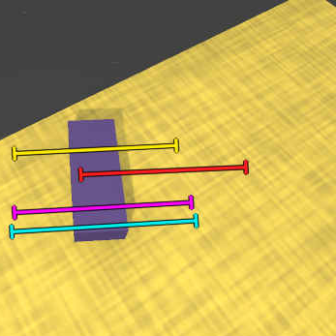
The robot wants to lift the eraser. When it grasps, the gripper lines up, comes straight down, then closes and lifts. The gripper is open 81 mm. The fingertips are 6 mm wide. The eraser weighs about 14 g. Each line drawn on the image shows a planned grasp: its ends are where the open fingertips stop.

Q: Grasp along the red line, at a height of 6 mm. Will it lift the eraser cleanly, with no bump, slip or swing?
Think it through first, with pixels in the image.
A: Open fingertips: (80, 174) and (245, 167)
Way in: a finger hits the eraser at (78, 161).
Answer: No.
